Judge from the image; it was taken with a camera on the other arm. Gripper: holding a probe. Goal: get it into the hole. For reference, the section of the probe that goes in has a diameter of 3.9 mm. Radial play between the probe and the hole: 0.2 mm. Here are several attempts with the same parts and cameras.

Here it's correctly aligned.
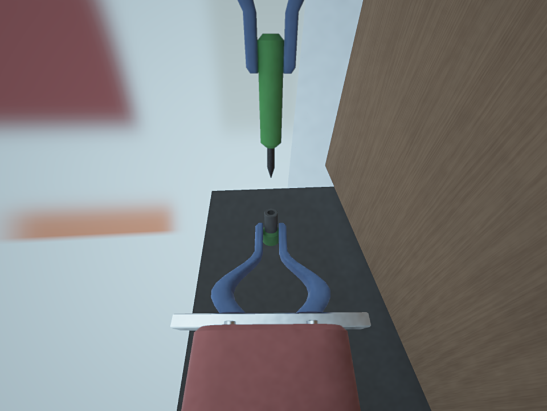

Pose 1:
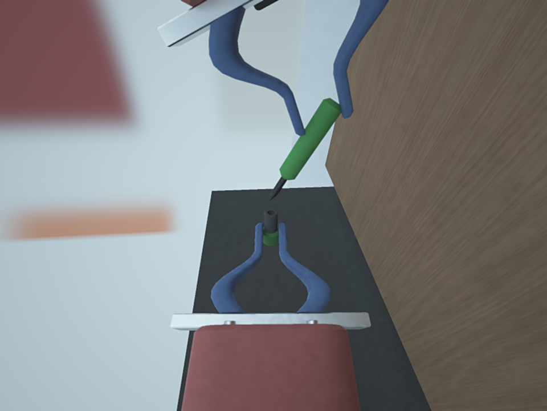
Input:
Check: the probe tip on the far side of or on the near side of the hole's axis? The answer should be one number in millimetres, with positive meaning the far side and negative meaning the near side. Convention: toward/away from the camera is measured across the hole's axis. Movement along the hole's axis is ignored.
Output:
1.9
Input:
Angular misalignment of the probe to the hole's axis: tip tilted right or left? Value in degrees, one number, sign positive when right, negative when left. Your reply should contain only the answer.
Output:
-29.2
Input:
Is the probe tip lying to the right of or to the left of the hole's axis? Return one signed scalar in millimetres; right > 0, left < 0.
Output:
-0.8
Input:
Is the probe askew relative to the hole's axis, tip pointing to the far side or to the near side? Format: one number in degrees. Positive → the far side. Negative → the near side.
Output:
-2.0
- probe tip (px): x=269, y=200
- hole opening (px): x=271, y=212
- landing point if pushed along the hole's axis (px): x=269, y=210

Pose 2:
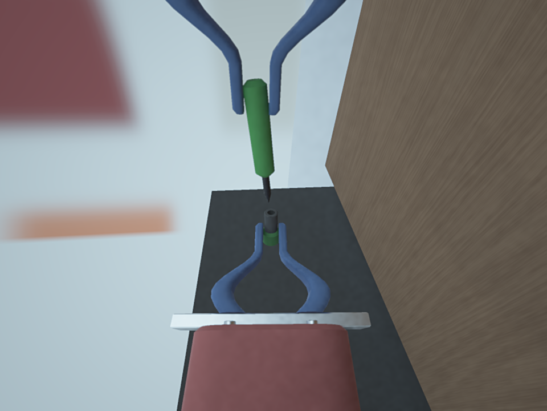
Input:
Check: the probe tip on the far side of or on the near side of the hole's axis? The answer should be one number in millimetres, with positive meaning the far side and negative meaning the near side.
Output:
-2.0
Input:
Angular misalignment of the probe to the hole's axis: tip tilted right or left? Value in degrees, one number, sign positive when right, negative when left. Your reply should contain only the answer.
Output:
5.1
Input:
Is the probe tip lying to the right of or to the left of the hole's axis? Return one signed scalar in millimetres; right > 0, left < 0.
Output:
-1.3
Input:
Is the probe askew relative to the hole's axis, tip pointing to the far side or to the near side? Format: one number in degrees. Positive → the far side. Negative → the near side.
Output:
0.0
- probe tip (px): x=268, y=202
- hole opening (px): x=271, y=212
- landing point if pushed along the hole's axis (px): x=268, y=214
